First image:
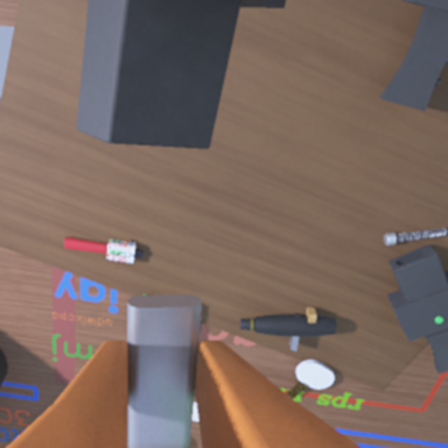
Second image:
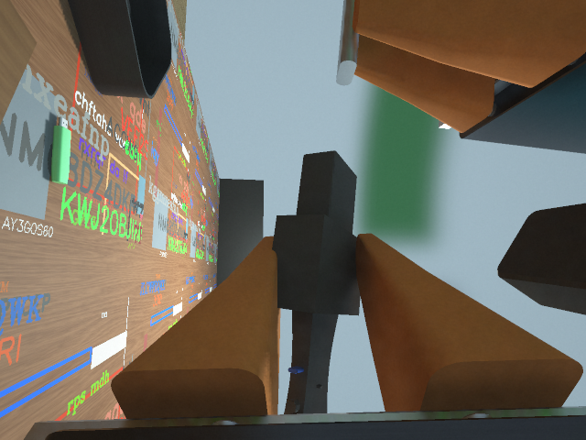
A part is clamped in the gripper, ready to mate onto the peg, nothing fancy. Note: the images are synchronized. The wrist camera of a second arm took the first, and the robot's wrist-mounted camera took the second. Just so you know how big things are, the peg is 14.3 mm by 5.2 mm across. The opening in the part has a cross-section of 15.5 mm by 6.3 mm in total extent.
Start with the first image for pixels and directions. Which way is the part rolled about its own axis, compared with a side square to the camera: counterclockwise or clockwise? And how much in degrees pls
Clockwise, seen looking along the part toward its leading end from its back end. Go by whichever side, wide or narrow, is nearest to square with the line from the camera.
Counterclockwise, 35°

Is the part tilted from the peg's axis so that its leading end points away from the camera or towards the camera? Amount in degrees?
Towards, 2°

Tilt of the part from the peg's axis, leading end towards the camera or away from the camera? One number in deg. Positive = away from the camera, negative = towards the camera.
-2

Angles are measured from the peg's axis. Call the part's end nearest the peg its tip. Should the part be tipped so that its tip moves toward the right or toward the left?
Its tip should move toward the right.

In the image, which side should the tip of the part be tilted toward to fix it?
Right

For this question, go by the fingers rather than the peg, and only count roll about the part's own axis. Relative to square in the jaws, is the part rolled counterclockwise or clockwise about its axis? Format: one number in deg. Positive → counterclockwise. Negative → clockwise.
28

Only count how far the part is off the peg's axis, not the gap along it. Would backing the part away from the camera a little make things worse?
Yes

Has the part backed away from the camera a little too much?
Yes

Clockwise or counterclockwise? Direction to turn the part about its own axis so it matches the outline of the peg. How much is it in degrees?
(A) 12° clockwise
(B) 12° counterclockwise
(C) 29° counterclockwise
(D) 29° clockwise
D

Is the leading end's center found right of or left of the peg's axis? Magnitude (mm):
Left, 4.4 mm

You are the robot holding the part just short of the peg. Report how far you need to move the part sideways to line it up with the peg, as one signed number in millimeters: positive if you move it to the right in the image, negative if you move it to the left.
+4.4 mm

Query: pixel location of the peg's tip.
x=164, y=301

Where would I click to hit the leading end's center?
x=144, y=139

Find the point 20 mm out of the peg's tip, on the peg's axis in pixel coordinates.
x=168, y=198

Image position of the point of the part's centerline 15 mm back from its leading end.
x=160, y=36

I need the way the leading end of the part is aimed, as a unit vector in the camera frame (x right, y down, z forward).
[-0.15, 0.88, 0.45]

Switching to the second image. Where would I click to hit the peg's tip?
x=345, y=73

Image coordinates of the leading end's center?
x=331, y=165

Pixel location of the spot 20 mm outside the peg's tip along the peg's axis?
x=340, y=133

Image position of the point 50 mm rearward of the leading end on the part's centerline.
x=315, y=325

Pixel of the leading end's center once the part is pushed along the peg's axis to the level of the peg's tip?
x=339, y=80

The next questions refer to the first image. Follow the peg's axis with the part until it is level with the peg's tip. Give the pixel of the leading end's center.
x=142, y=297

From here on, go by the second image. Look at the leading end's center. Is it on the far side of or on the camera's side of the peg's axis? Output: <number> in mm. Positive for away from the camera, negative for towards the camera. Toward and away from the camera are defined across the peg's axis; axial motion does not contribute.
4.1

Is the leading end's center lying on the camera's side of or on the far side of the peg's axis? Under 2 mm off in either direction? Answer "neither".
Far side
